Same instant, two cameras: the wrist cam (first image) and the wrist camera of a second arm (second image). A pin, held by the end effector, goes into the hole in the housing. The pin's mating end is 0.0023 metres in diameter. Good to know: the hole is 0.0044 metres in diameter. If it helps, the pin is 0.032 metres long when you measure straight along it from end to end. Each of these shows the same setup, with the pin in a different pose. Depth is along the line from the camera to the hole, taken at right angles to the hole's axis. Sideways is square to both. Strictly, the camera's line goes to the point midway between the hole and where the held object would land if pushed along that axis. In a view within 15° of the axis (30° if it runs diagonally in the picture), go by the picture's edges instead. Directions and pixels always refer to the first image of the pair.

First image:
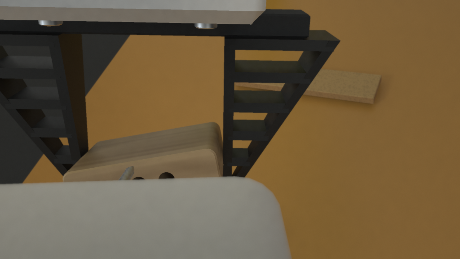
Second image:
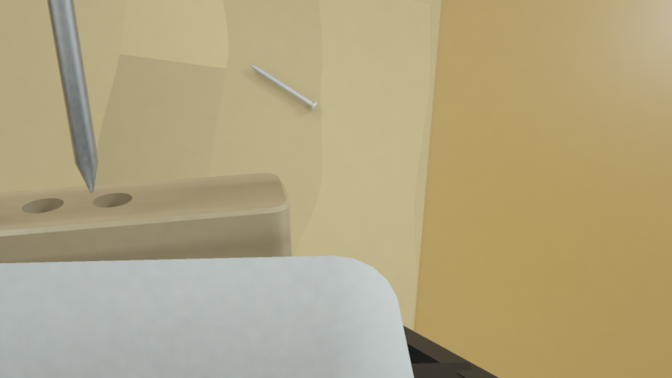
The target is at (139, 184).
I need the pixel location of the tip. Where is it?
(133, 166)

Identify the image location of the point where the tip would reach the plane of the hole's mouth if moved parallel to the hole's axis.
(136, 161)

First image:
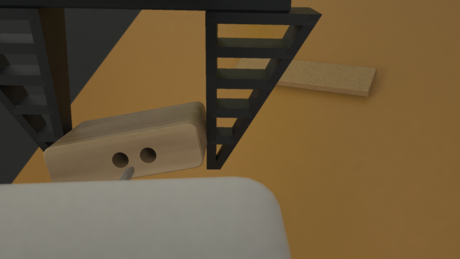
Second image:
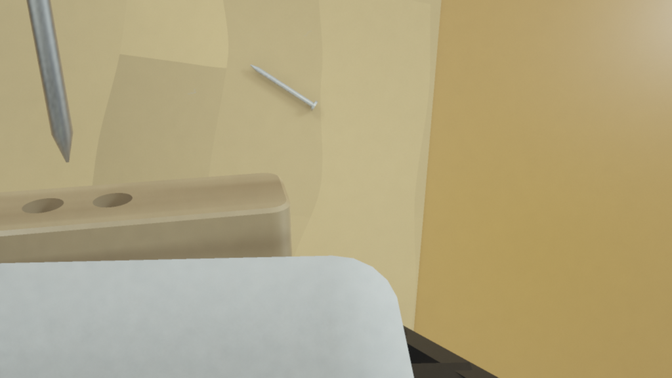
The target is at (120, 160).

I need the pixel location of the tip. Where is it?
(133, 166)

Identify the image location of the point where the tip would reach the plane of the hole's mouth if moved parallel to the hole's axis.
(137, 160)

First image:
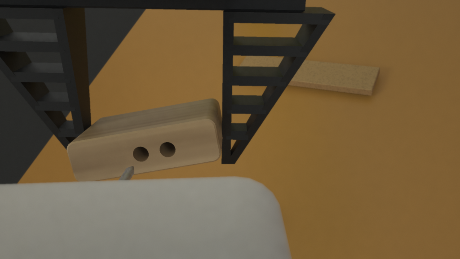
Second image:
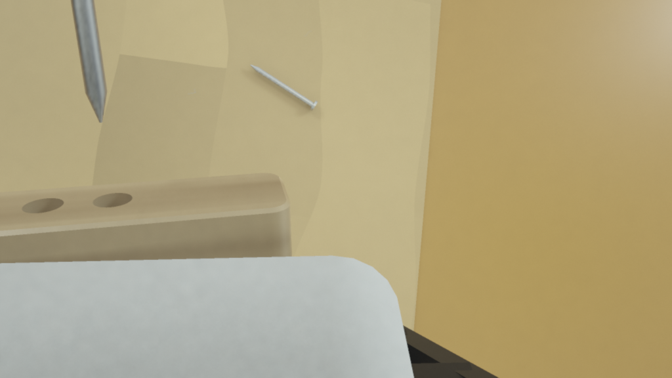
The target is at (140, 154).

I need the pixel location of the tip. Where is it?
(133, 166)

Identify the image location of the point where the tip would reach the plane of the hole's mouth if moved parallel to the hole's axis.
(140, 154)

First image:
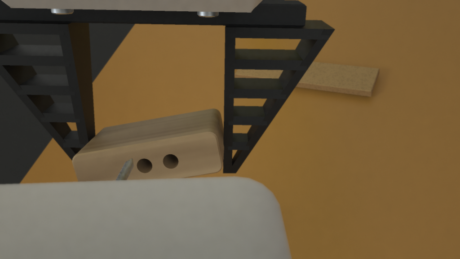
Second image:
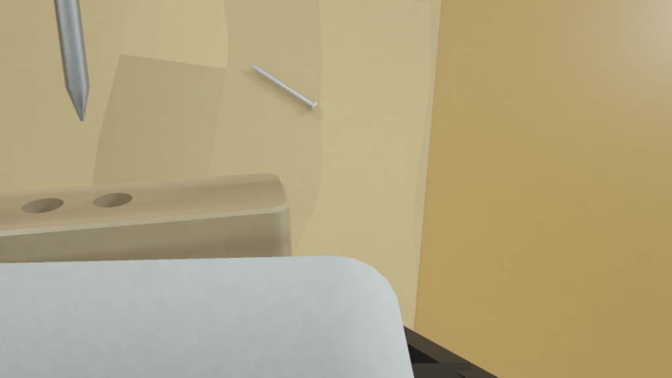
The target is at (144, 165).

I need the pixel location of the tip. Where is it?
(132, 158)

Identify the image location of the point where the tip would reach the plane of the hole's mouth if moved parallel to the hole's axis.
(141, 144)

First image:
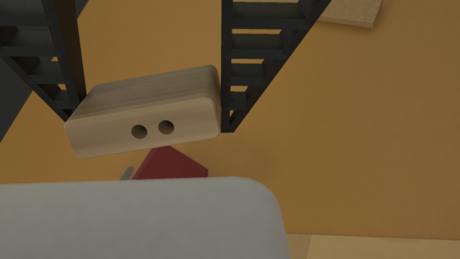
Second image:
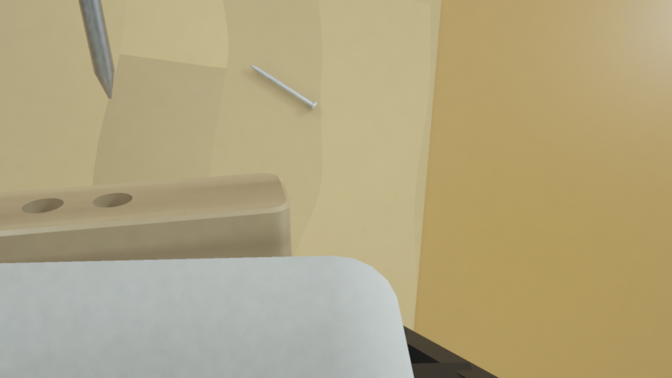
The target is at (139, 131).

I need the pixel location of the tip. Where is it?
(133, 166)

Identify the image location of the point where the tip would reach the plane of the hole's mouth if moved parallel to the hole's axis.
(141, 145)

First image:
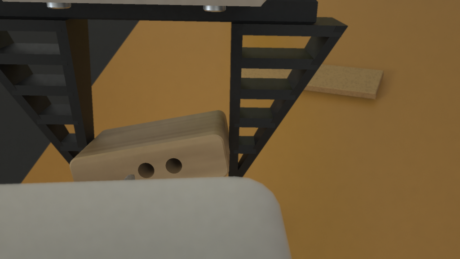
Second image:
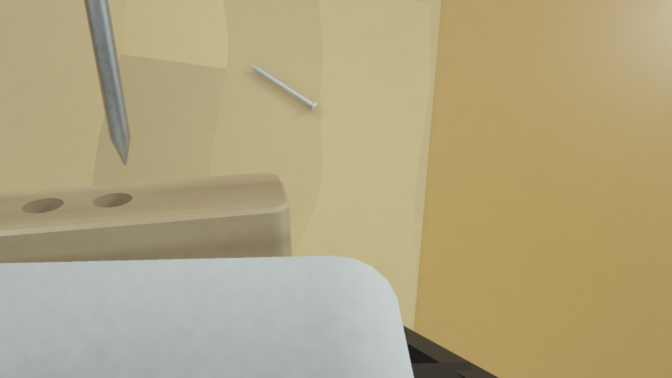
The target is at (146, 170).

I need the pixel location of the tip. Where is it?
(133, 175)

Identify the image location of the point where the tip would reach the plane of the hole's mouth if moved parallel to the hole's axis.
(137, 168)
